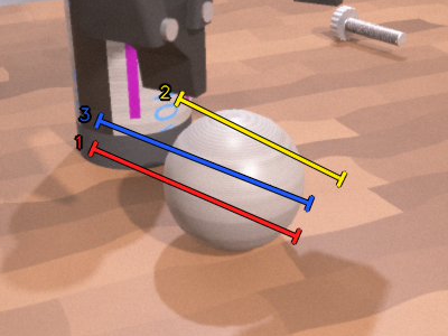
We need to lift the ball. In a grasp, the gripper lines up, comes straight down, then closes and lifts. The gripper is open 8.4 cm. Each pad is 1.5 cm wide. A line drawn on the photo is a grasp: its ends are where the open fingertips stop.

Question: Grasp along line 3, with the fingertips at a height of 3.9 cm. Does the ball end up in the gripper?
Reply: No.
